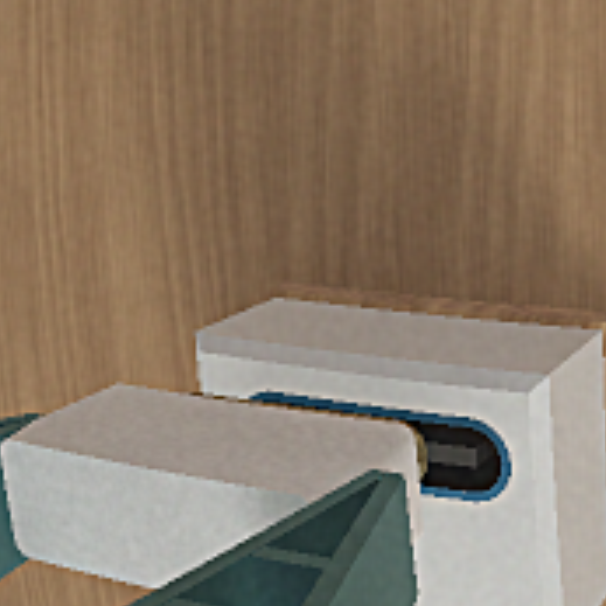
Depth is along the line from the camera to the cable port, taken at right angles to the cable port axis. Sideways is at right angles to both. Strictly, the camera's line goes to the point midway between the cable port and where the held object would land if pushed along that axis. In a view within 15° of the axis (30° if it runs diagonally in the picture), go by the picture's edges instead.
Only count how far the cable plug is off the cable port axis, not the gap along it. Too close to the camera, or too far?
Too far.

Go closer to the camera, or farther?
Closer.

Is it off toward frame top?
Yes

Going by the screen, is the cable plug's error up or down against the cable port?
The error is up on the screen.

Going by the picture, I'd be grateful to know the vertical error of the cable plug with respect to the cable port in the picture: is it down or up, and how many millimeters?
Up, 5.2 mm
